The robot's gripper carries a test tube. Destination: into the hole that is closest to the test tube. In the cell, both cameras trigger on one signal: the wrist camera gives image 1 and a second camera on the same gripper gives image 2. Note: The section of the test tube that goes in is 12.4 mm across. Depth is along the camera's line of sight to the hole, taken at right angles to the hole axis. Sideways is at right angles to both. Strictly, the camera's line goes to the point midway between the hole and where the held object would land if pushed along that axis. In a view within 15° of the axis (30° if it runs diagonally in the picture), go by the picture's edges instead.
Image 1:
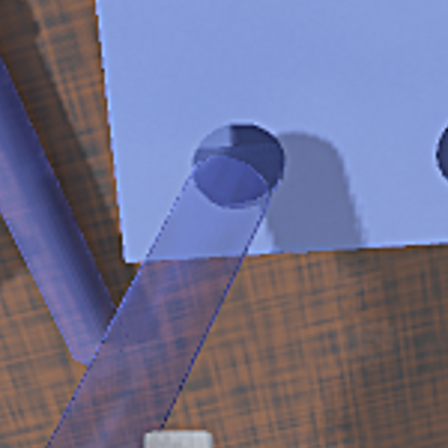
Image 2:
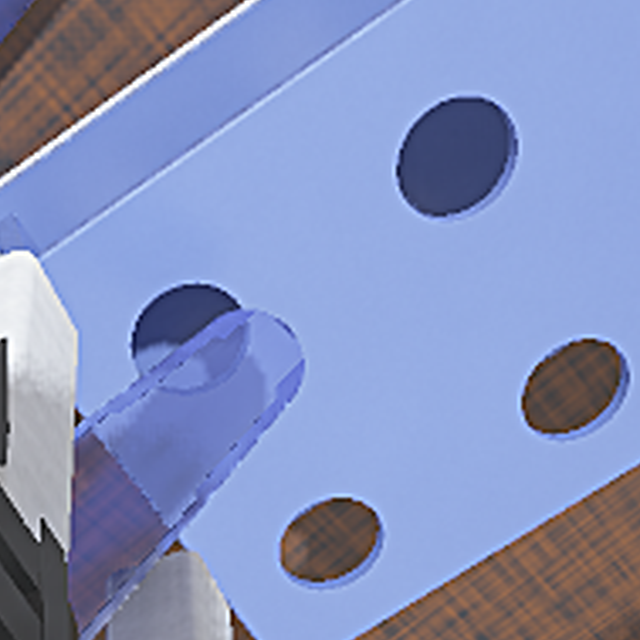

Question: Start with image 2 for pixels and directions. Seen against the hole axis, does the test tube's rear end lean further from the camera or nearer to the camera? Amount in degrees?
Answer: 23° nearer
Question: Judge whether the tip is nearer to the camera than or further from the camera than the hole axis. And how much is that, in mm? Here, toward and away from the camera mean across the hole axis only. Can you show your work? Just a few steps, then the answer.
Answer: Image 2: tip at (251, 362), hole at (190, 340)
Image 1: tip at (232, 184), hole at (238, 167)
Let g be the gap along the axis, d the offset away from image 2's camera, and s the offset to the right in image 2
s ≈ 4.7 mm
In image 2 it looks 5.5 mm out along the axis: 0.44 g + 0.9 d - 0.03 s = 5.5
In image 1 it looks -1.1 mm across the axis (right is positive): 1.0 d + 0.05 s = -1.1
Solving: g = 15.6 mm, d = -1.3 mm
=> 1.3 mm nearer
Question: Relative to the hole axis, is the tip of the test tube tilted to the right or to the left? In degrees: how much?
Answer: 21° right
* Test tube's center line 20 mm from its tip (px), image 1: (180, 288)
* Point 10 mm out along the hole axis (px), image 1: (240, 195)
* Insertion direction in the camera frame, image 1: [0.11, -0.60, 0.80]
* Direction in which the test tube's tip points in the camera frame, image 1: [0.43, -0.80, 0.42]
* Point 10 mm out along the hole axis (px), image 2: (208, 373)
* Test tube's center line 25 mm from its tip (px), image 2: (184, 426)
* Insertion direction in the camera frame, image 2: [-0.14, -0.48, 0.87]
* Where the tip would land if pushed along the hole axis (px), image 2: (218, 312)
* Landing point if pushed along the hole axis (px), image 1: (230, 139)
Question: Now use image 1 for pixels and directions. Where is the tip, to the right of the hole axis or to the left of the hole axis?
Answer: Left
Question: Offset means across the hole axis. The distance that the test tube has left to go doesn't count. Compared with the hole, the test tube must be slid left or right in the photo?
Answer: Right
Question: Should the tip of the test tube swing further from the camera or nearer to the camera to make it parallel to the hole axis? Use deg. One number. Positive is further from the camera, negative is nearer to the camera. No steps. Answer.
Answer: +22
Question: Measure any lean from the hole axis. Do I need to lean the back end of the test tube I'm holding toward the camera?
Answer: Yes.
